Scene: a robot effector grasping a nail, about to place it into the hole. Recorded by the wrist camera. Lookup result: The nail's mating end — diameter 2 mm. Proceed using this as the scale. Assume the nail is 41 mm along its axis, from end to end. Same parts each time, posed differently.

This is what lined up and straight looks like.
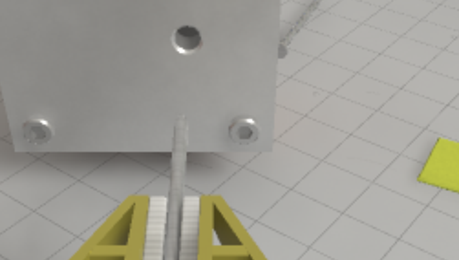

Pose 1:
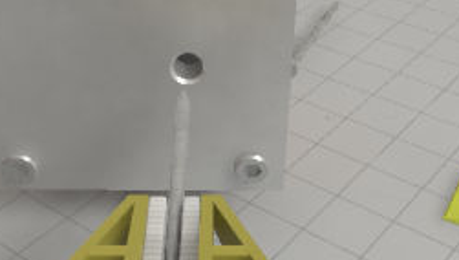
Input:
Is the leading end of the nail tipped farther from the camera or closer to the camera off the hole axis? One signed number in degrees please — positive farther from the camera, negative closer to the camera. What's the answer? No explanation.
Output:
-13
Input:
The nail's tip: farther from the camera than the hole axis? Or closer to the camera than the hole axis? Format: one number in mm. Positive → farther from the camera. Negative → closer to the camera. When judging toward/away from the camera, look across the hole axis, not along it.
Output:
-1
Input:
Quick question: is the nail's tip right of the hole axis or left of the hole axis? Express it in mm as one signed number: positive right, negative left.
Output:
0

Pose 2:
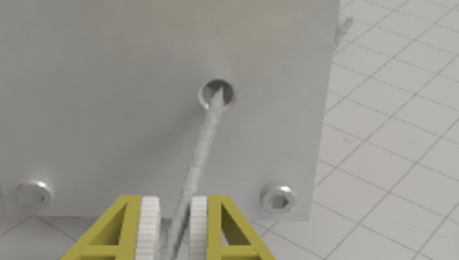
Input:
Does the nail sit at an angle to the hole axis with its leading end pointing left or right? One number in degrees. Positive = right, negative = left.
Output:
13
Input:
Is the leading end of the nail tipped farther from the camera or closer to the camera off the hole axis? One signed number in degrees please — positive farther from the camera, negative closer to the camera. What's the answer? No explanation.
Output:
-15
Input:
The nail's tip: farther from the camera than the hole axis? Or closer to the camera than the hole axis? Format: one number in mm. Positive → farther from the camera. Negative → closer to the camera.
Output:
-2
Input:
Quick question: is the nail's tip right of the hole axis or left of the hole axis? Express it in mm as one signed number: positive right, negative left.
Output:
1
